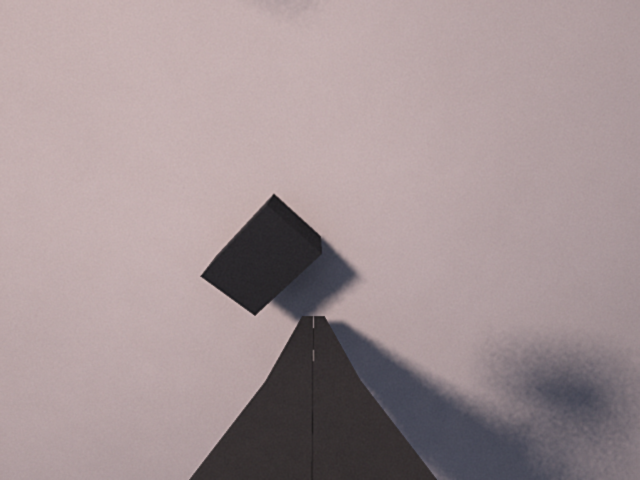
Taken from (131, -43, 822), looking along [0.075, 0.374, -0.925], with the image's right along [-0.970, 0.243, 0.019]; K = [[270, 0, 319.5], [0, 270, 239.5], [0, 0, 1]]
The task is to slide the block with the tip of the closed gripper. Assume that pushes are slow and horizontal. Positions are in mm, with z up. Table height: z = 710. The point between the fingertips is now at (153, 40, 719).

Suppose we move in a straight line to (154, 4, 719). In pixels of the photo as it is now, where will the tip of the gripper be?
(289, 257)

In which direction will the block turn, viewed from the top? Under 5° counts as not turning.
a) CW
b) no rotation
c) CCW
c
